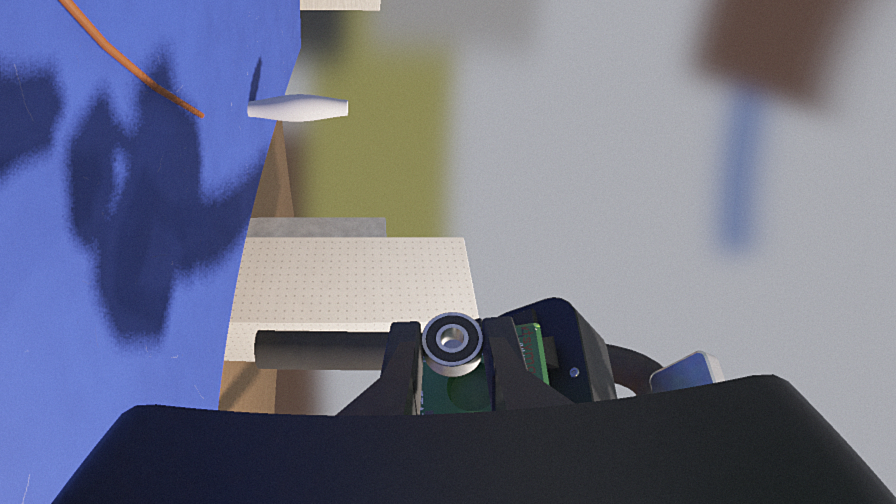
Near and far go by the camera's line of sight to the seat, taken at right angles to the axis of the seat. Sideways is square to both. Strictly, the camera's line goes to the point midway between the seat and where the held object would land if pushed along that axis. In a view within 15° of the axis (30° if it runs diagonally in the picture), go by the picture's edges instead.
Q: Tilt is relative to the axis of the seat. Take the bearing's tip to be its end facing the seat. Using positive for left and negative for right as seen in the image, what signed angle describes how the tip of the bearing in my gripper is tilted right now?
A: 10°

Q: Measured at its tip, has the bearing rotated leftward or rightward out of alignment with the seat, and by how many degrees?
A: Leftward, 10°

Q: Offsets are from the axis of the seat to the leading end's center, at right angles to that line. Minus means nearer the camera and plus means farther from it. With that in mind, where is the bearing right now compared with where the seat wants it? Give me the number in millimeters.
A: +3.4 mm

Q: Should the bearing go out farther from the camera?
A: No

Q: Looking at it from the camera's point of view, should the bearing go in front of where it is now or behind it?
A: front
